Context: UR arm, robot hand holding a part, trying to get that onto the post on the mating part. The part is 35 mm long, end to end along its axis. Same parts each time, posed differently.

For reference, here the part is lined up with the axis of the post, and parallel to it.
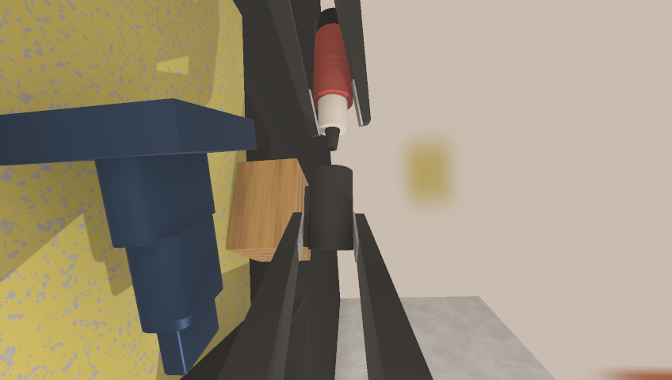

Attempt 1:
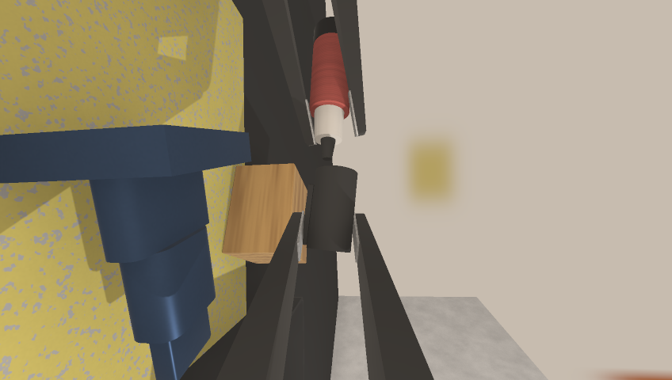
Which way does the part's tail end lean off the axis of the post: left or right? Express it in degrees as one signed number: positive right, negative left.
-4

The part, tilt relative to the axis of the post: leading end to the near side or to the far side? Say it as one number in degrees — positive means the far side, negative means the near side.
-2

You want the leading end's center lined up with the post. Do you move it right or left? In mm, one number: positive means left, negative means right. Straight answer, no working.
4.7
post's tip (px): (327, 159)
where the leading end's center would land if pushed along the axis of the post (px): (337, 156)
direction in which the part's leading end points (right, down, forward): [0.11, -0.97, 0.21]
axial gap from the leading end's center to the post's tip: 7.4 mm

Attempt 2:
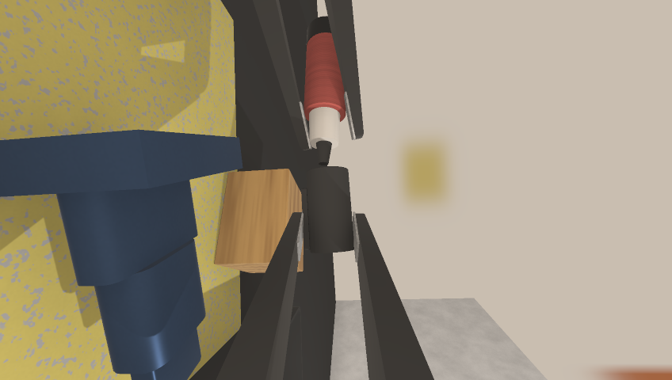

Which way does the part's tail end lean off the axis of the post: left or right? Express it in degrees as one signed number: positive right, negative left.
5

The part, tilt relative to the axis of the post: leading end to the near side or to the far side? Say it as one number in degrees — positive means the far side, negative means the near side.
-6

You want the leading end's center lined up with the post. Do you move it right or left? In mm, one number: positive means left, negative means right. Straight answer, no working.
1.7
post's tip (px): (323, 163)
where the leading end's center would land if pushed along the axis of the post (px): (327, 163)
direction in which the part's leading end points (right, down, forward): [-0.07, -0.99, 0.16]
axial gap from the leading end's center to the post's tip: 3.5 mm

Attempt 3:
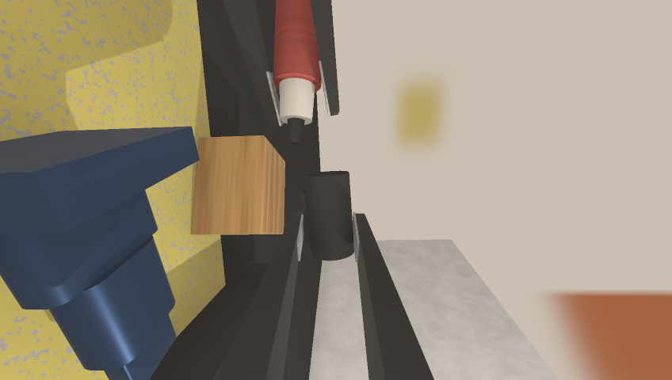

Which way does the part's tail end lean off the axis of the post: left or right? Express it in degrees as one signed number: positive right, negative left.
7

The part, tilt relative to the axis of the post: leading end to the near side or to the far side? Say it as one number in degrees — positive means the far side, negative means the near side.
-11

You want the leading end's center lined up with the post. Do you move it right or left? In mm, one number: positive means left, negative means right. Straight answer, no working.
13.6
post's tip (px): (295, 143)
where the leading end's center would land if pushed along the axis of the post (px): (327, 145)
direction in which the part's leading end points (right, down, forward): [-0.08, -0.99, -0.15]
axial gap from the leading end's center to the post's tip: 12.0 mm

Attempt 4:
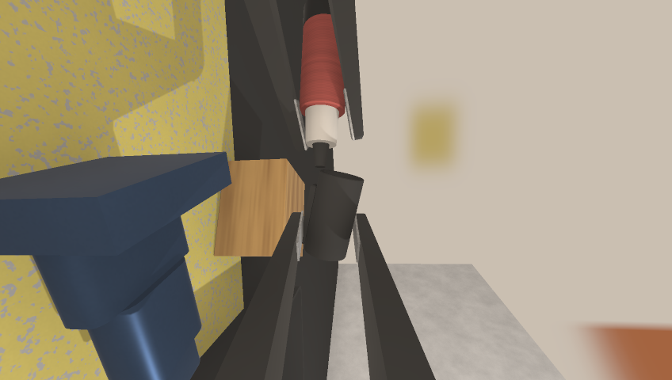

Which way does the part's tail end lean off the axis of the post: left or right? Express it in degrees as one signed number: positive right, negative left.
-10

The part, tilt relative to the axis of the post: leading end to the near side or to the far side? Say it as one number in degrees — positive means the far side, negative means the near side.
-18

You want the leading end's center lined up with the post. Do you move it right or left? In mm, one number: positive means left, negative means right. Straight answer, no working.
9.5
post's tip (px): (320, 166)
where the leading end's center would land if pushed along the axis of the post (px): (342, 166)
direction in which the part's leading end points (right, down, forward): [0.21, -0.96, -0.18]
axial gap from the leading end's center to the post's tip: 3.4 mm

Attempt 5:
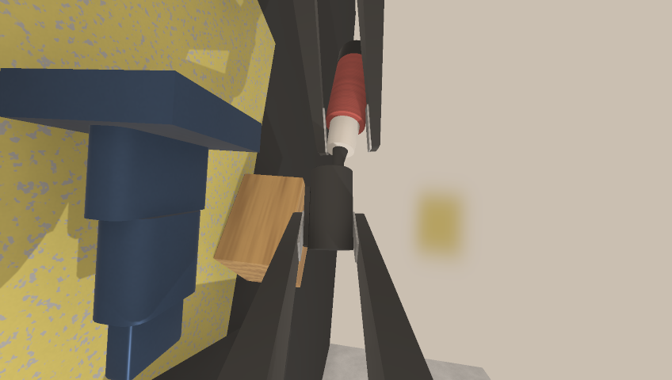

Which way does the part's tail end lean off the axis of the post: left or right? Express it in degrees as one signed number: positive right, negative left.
9

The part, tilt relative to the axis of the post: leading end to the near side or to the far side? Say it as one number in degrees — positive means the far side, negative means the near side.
-8

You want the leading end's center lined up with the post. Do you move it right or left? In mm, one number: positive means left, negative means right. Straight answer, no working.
-2.1
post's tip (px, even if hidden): (337, 168)
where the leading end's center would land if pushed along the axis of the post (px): (332, 167)
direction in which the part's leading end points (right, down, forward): [0.02, -0.96, 0.27]
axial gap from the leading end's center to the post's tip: 2.0 mm

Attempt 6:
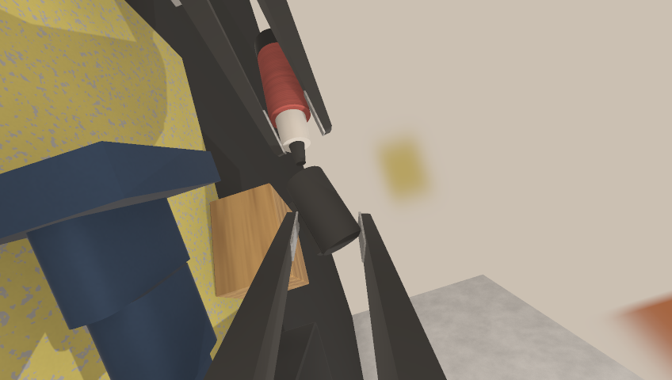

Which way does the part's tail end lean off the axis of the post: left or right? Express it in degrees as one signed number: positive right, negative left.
16

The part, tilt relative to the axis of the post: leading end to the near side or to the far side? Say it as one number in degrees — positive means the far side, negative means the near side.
5
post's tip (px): (300, 163)
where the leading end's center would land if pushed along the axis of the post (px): (301, 168)
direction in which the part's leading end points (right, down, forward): [-0.50, -0.78, 0.36]
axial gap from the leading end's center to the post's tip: 5.7 mm

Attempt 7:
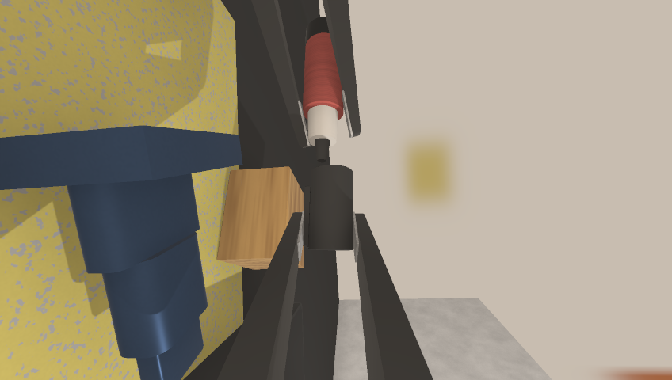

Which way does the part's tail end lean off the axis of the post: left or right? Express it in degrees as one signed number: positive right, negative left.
0

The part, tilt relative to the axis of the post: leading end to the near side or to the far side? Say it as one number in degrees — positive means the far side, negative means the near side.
0

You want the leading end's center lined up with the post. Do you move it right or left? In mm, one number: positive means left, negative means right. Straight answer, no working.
4.7
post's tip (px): (321, 160)
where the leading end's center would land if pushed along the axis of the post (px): (332, 160)
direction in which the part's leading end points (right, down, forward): [0.02, -0.96, 0.27]
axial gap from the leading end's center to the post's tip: 5.3 mm
